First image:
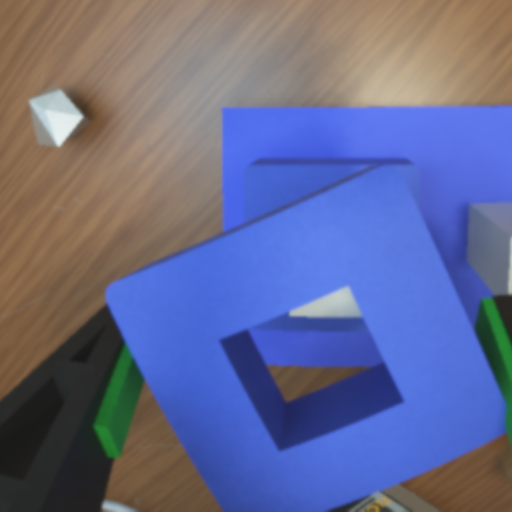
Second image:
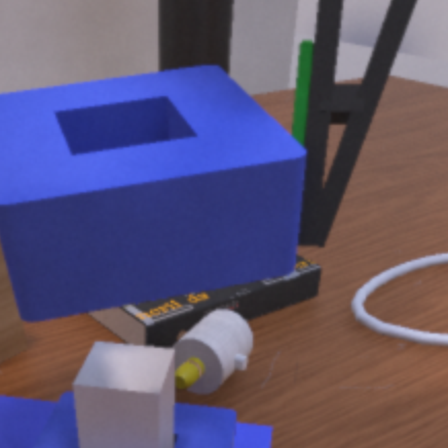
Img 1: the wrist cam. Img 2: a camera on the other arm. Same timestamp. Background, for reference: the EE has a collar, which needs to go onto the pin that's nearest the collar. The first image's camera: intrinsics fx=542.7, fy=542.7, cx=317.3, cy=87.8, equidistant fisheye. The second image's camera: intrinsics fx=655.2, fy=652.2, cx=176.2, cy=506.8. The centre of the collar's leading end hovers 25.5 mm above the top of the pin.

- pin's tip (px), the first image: [329, 279]
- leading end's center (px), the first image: [313, 335]
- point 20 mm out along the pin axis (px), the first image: [326, 315]
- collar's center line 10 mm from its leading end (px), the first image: [313, 355]
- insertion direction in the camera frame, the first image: [0.04, 0.03, 1.00]
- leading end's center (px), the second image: [133, 234]
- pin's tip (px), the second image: [125, 366]
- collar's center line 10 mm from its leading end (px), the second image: [127, 175]
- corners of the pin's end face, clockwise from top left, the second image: [95, 341], [175, 349], [159, 393], [72, 384]
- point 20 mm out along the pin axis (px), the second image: [121, 268]
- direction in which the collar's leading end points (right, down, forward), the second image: [0.05, 0.65, 0.76]
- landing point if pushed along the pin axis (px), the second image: [137, 363]
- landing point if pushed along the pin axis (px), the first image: [319, 286]

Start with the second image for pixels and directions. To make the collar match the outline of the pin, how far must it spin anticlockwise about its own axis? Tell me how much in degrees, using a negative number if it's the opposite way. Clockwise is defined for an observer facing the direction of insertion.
-25

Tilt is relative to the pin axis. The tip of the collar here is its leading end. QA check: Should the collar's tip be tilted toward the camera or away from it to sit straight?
The tip should be tilted 6° toward the camera.

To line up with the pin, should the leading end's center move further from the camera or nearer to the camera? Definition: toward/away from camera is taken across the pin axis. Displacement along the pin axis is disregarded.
nearer

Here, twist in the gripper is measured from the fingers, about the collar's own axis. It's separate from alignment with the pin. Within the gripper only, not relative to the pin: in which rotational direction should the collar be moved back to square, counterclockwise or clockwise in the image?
Clockwise

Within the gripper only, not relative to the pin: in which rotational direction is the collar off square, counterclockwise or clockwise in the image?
Counterclockwise

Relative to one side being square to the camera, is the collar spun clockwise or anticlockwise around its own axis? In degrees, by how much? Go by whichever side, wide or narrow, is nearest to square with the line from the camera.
anticlockwise, 10°

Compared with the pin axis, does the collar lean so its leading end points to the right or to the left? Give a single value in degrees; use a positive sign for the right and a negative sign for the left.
4

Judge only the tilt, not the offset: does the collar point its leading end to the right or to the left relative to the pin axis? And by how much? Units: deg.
right, 4°
